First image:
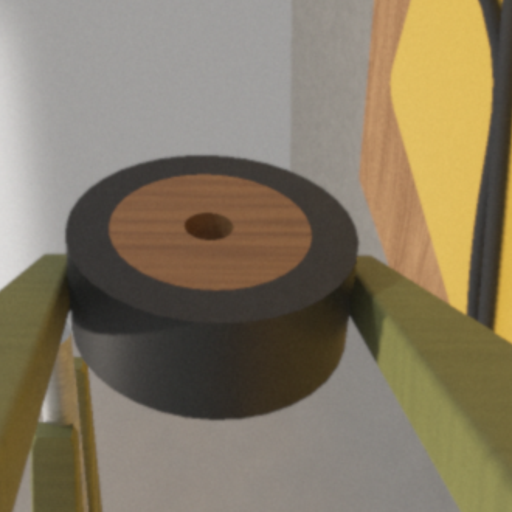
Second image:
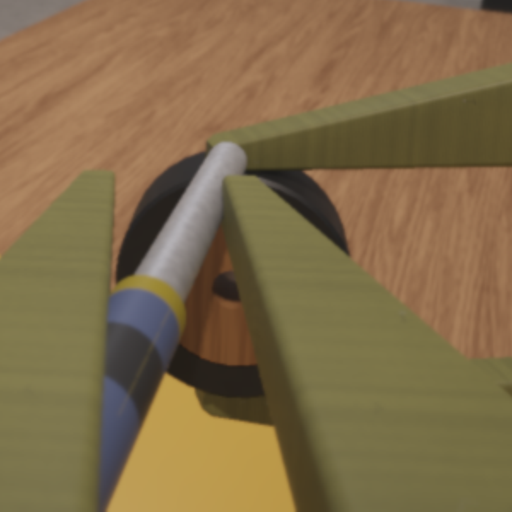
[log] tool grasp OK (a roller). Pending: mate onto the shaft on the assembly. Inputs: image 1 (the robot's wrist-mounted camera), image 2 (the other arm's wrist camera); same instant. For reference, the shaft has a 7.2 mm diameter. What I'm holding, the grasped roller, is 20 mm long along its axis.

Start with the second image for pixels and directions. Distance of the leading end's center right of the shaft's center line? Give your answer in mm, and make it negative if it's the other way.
10.2
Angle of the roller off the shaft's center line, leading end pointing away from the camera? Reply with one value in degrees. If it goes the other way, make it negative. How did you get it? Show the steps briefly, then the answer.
Leading end at (232,289)
10 mm back along its center line: (234,269)
If it were straight, that would be at (239,270)
The difference has a component of 1.7 px farther from the camera
At about 4.44 px/mm, that's 1.7 / 4.44 = 0.4 mm
Its tail end leans asin(0.4 / 10) = 2° that way, so its leading end points closer to the camera
Final answer: -2
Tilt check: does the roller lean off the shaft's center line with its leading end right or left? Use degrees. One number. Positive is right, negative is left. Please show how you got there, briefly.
Leading end at (232,289)
10 mm back along its center line: (234,269)
If it were straight, that would be at (239,270)
The difference has a component of 5.0 px left
At about 4.99 px/mm, that's 5.0 / 4.99 = 1.0 mm
Its tail end leans asin(1.0 / 10) = 6° that way, so its leading end points right
Final answer: 6
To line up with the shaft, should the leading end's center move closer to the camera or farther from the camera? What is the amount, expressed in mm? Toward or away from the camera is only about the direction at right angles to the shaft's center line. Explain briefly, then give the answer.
The second image: leading end at (232,289), shaft at (227,160)
The first image: leading end at (205,319), shaft at (51,331)
Let g be the gap along the axis, d the offset away from the second image's camera, and s the offset to the right in the second image
s ≈ 10.2 mm
In the second image it looks -21.9 mm out along the axis: 0.32 g - 0.94 d + 0.09 s = -21.9
In the first image it looks -1.5 mm out along the axis: 0.68 g + 0.09 d - 0.73 s = -1.5
Solving: g = 5.3 mm, d = 26.1 mm
Final answer: closer, 26.1 mm
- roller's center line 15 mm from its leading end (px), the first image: (208,249)
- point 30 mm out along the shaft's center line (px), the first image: (36,203)
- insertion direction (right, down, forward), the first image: [0.05, 0.82, 0.57]
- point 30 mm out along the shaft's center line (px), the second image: (248,122)
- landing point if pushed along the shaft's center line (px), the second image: (228,301)
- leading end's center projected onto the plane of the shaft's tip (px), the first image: (205,339)
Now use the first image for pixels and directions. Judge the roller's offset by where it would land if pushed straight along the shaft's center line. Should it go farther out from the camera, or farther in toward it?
Farther out from the camera, 3.3 mm.
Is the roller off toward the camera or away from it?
toward
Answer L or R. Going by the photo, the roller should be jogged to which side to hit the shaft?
L
